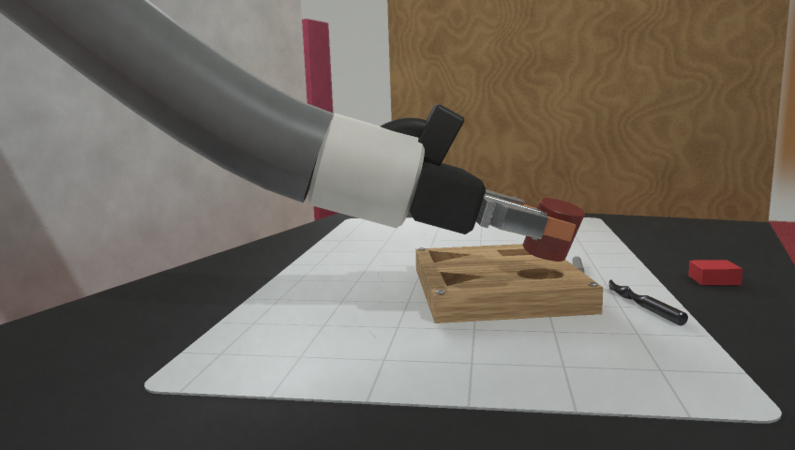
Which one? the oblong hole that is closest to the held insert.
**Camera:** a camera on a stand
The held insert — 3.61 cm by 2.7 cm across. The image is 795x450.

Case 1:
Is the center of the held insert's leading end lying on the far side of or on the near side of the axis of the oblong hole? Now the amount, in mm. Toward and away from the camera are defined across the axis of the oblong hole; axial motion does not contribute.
Hard to tell from this view: probably between 7 mm to the near side and 6 mm to the far side. A closer look or another angle would help.

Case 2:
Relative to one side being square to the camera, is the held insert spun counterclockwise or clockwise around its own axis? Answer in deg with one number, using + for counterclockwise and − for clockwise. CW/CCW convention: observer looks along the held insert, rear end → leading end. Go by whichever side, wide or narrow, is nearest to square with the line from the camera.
25

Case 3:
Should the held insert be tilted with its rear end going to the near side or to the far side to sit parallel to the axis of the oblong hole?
far side

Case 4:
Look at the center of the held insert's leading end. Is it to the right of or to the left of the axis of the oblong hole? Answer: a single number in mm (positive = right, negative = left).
2

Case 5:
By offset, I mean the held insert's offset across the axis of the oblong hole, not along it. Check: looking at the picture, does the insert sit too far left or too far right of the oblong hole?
Too far right

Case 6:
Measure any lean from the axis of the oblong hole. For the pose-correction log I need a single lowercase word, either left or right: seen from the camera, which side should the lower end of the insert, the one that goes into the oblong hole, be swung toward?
right

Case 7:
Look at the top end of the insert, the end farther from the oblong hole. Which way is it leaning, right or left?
Right
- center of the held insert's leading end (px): [543, 251]
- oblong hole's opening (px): [541, 273]
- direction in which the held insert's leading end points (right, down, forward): [-0.24, 0.87, 0.43]
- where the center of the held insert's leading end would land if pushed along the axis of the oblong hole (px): [543, 275]
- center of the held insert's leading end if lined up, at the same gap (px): [541, 250]
